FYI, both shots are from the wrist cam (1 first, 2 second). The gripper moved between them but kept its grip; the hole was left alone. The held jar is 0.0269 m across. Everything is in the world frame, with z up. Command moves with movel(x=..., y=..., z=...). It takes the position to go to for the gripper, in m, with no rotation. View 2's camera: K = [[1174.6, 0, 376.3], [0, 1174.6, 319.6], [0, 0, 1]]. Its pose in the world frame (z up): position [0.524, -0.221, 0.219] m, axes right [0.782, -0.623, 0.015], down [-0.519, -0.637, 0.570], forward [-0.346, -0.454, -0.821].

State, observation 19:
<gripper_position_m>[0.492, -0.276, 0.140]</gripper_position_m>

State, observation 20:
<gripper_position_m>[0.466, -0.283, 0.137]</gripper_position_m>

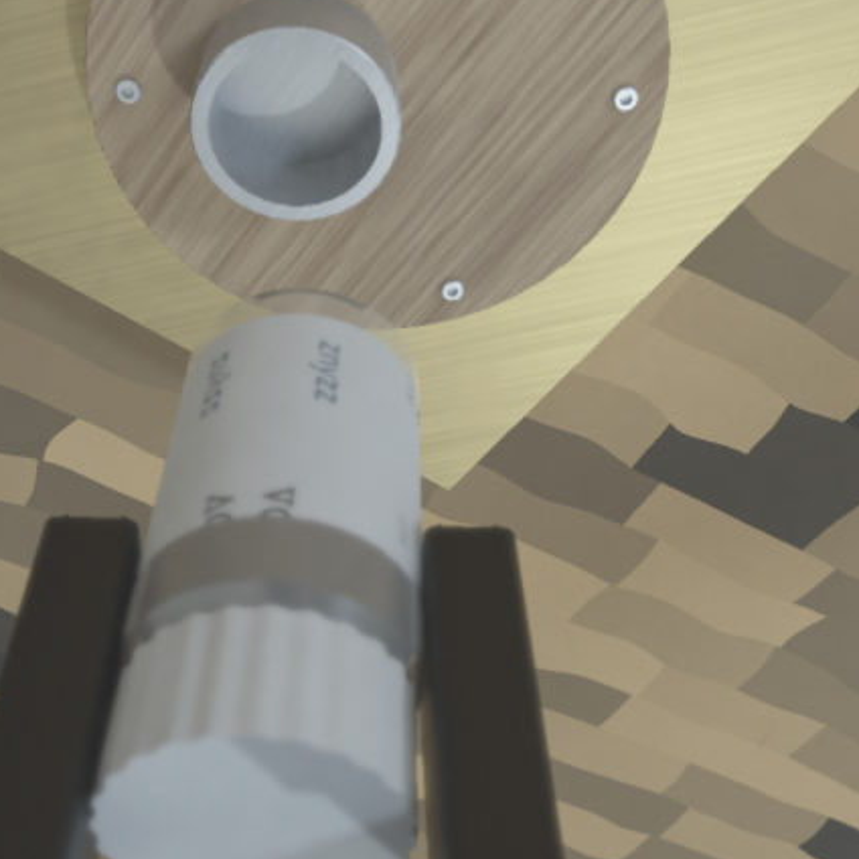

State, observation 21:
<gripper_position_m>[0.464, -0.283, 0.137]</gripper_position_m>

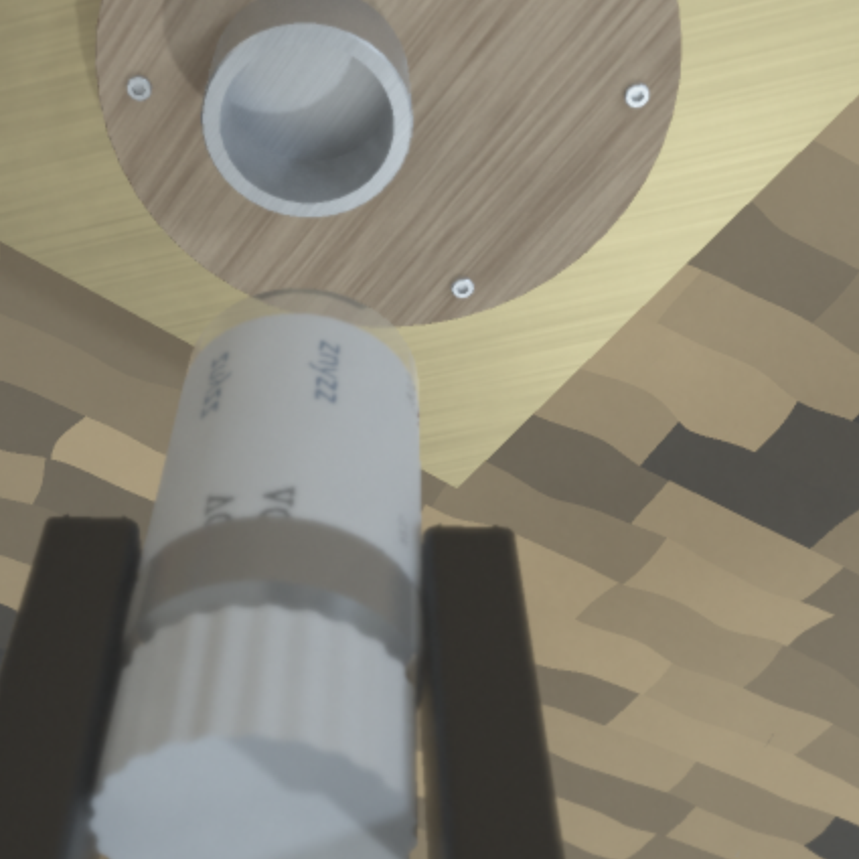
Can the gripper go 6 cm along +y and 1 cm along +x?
movel(x=0.474, y=-0.223, z=0.137)
